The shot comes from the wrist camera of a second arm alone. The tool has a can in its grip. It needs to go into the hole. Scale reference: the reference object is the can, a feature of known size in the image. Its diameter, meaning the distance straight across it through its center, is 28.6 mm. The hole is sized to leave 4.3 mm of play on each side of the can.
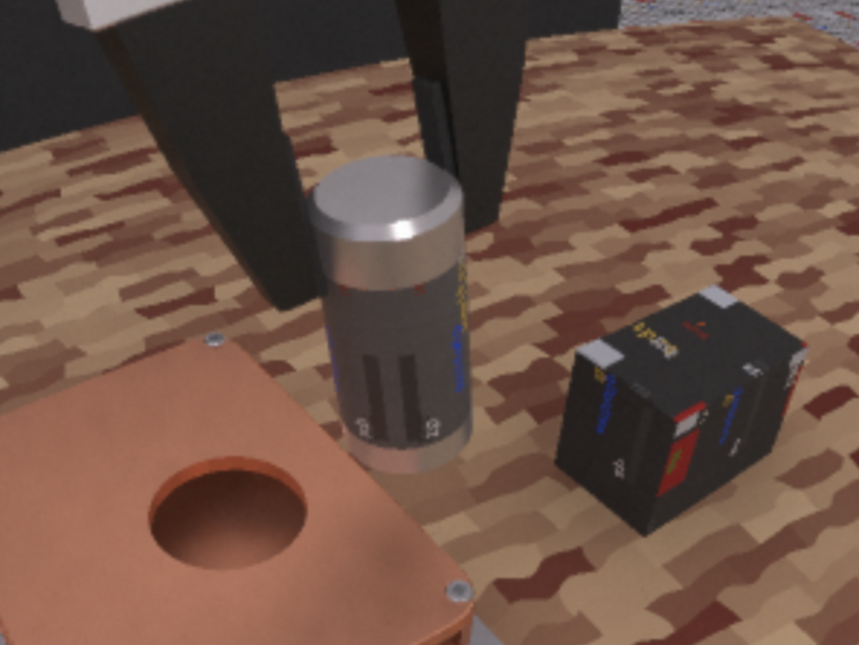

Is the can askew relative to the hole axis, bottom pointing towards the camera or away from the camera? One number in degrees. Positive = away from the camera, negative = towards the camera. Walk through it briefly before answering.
If it were straight, the can would be seen about 49° from end-on
It's seen about 45° from end-on
Its tail end leans 49 - 45 = 4° towards the camera, so its bottom points away from the camera
So: 4

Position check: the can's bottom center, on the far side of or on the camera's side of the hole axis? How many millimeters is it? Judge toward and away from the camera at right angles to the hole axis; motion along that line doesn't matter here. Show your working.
Bottom at x=408, y=432, hole at x=227, y=510
Gap along the axis ≈ 19.8 mm
Pushed straight in, it lands at x=404, y=496
Its miss has a component of 9.0 px away from the camera
Scale that way ≈ 3.02 px/mm
Offset = 9.0 / 3.02 = 3.0 mm
So: far side, 3.0 mm

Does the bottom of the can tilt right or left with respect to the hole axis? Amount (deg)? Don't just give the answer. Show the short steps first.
Bottom at x=408, y=432
50 mm back along its center line: x=388, y=244
If it were straight, that would be at x=419, y=234
The difference has a component of 32.7 px left
At about 5.28 px/mm, that's 32.7 / 5.28 = 6.2 mm
Its tail end leans asin(6.2 / 50) = 7° that way, so its bottom points right
So: right, 7°
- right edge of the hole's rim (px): x=307, y=508
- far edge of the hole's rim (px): x=230, y=456
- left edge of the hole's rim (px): x=148, y=512
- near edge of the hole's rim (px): x=223, y=570
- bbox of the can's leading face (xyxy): [353, 394, 463, 473]
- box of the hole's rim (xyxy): [148, 456, 307, 570]
